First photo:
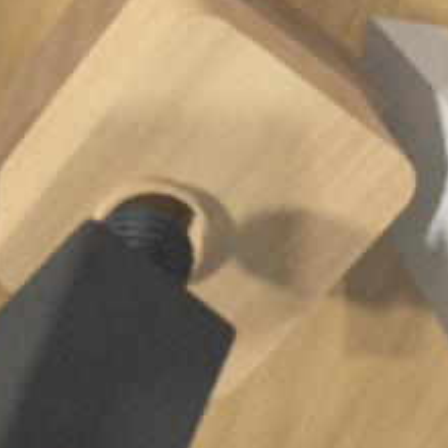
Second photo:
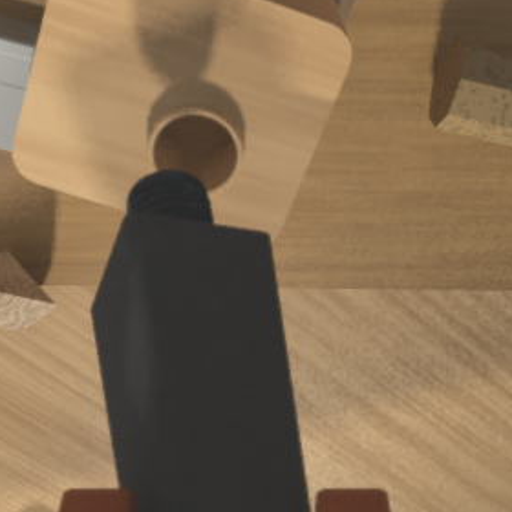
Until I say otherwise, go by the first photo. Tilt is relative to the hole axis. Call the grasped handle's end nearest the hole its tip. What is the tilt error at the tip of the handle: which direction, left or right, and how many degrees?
Right, 19°

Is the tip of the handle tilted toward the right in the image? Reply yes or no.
yes

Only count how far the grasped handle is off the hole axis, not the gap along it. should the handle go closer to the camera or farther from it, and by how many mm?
farther from the camera, 6 mm

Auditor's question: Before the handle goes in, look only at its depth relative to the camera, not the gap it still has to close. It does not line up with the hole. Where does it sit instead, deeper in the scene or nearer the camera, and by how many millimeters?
Nearer the camera, 6 mm

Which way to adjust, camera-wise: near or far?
Far.

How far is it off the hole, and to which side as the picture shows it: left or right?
1 mm to the left

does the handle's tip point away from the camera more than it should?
no

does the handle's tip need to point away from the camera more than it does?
yes

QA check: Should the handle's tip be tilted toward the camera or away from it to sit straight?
The tip should be tilted 2° away from the camera.
